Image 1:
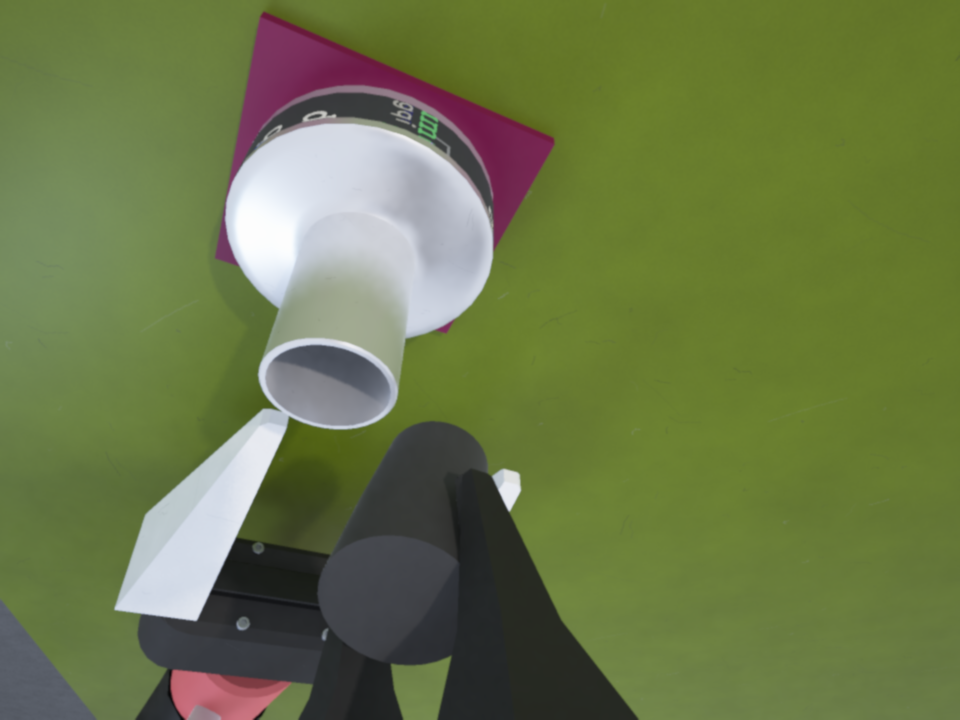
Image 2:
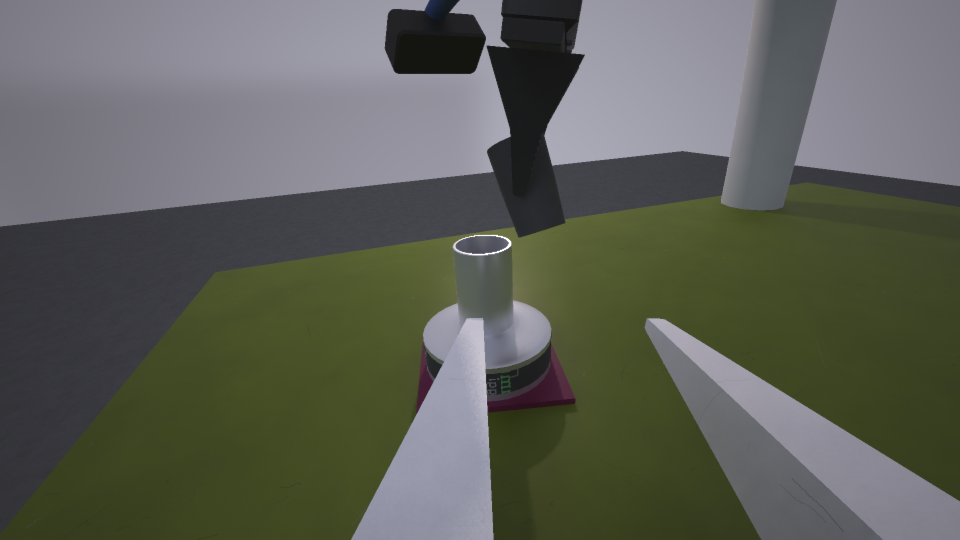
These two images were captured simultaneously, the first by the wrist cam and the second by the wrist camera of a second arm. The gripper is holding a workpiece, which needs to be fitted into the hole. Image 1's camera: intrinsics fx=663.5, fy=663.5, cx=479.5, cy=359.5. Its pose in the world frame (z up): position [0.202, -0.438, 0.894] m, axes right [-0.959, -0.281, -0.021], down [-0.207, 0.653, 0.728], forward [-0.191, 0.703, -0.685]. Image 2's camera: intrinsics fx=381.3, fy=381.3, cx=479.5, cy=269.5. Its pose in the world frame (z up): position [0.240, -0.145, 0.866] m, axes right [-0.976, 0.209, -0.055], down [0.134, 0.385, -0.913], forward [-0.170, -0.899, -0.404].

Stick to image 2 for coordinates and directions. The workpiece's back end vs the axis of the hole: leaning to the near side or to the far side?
far side
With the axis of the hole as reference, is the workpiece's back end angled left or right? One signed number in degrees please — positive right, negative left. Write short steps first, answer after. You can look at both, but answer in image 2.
Tip at (541, 230)
20 mm back along its center line: (529, 190)
If it were straight, that would be at (542, 189)
The difference has a component of 11.8 px left
At about 2.14 px/mm, that's 11.8 / 2.14 = 5.5 mm
Its back end leans asin(5.5 / 20) = 16° that way, so its tip points right
Answer: -16
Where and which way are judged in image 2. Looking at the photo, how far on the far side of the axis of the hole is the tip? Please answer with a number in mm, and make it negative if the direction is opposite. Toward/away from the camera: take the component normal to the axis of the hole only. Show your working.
Image 2: tip at (541, 230), hole at (482, 244)
Image 1: tip at (437, 466), hole at (328, 388)
Let g be the gap along the axis, d the offset away from image 2's camera, and s the offset to the right in image 2
s ≈ 29.6 mm
In image 2 it looks 5.0 mm out along the axis: 0.94 g + 0.34 d - 0.03 s = 5.0
In image 1 it looks 12.3 mm out along the axis: 0.77 g - 0.61 d + 0.16 s = 12.3
Solving: g = 7.4 mm, d = -3.1 mm
Answer: -3.1
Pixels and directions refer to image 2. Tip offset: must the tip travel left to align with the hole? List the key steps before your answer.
Tip at (541, 230), hole at (482, 244)
Gap along the axis ≈ 7.3 mm
Pushed straight in, it lands at (541, 244)
Its miss has a component of 59.5 px right
Scale that way ≈ 2.01 px/mm
Offset = 59.5 / 2.01 = 29.6 mm
Answer: yes
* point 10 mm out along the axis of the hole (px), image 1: (319, 424)
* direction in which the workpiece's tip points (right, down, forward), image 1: [0.09, -0.38, 0.92]
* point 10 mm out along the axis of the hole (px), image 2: (481, 225)
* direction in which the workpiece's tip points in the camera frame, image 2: [0.30, 0.95, 0.07]
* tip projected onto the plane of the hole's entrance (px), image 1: (439, 440)
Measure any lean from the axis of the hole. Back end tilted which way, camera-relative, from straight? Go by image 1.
Toward the camera.
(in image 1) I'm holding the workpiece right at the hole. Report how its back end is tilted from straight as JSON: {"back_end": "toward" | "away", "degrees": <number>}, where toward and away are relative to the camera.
{"back_end": "toward", "degrees": 23}
